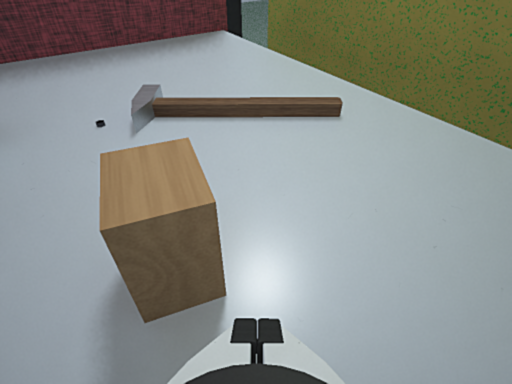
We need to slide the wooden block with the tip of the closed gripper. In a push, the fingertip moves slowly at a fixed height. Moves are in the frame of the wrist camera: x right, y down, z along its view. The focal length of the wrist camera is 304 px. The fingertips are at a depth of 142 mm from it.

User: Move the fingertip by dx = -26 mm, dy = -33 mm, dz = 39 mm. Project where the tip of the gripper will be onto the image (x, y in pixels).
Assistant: (213, 252)

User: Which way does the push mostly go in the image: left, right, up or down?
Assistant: up

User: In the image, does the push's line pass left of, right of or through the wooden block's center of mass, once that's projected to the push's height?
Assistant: Right of it

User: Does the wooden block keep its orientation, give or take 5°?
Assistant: No.
